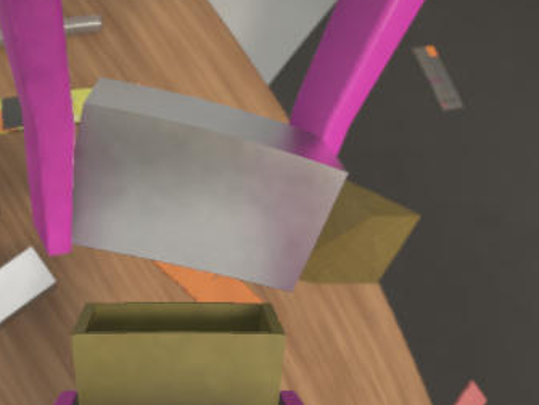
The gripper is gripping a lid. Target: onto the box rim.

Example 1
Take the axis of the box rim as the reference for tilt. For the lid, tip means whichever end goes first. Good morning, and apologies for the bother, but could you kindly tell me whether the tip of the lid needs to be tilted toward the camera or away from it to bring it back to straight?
Toward
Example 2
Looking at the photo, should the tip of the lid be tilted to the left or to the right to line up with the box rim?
To the right.
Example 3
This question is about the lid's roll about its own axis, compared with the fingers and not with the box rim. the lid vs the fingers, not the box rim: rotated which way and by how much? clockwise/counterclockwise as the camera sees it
clockwise, 27°
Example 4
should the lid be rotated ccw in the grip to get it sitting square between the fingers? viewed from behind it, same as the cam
yes
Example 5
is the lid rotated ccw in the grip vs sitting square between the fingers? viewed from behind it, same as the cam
no
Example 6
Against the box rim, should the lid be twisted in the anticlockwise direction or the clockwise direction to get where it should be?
clockwise
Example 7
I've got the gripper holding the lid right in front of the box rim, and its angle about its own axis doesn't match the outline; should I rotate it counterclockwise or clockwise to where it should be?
Rotate it 2° clockwise.
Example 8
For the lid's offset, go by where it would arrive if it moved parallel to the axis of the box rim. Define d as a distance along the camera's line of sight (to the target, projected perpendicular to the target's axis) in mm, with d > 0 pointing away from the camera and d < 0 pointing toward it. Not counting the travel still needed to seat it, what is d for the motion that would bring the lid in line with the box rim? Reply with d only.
-6.6
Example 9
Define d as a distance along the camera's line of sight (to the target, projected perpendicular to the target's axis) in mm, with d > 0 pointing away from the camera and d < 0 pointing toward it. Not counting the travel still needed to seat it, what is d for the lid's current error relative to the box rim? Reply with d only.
6.6
